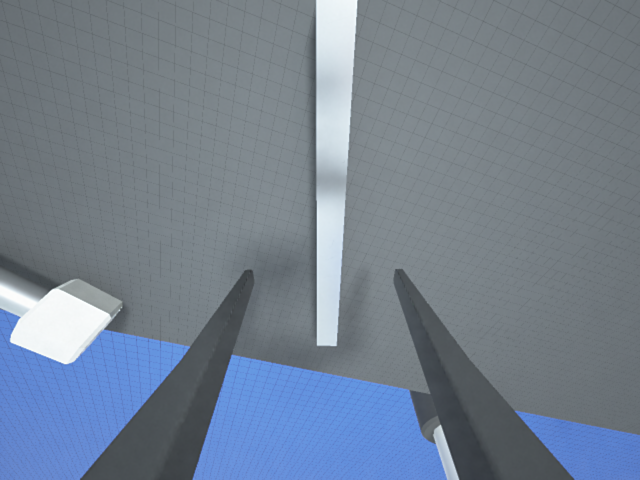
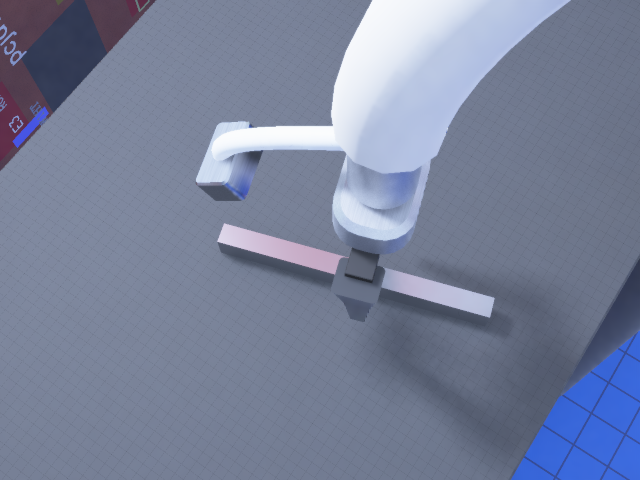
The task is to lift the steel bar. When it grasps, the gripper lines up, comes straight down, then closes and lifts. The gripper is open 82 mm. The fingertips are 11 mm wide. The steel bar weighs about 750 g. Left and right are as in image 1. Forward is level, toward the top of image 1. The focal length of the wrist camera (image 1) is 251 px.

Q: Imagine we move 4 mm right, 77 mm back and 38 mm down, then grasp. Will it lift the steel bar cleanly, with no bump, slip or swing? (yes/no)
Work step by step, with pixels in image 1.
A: Open fingertips: (280, 317) and (374, 316)
Their height above the table: 12 mm
Way in: clear.
The fingers overlap it by 13 mm from their tips.
Width at the pads: 16 mm
Once gripped, the pads press on it head-on.
Weight: about 750 g
Center of mass: (329, 222), 93 mm horizontally from the middle of where it's gripped
That's more twist than the pads can resist.
Answer: no
